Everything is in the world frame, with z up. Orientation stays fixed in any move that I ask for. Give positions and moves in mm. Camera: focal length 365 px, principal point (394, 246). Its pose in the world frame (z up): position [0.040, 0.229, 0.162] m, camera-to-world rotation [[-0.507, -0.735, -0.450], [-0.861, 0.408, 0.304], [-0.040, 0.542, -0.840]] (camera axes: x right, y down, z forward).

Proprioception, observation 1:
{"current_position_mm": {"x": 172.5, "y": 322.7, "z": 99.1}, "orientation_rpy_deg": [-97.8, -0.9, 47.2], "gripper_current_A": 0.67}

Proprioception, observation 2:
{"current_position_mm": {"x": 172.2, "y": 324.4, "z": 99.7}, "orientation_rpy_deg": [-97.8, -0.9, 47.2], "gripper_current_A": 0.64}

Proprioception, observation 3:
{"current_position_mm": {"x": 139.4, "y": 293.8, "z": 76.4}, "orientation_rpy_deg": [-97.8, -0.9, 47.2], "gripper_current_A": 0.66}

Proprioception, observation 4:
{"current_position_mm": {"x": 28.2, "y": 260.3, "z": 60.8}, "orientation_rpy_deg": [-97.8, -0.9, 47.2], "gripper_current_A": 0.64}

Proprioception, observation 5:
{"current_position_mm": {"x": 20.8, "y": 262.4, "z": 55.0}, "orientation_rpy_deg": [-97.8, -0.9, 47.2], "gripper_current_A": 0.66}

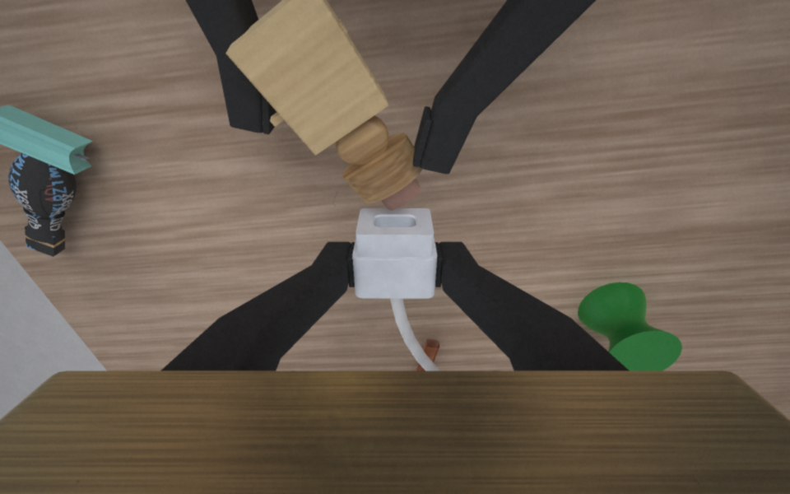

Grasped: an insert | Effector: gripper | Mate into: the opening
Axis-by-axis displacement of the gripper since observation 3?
{"x": -118.6, "y": -31.4, "z": -21.4}
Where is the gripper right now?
{"x": 20.8, "y": 262.4, "z": 55.0}
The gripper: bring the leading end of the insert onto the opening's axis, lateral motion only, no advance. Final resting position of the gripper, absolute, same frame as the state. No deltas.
{"x": 22.3, "y": 264.7, "z": 60.7}
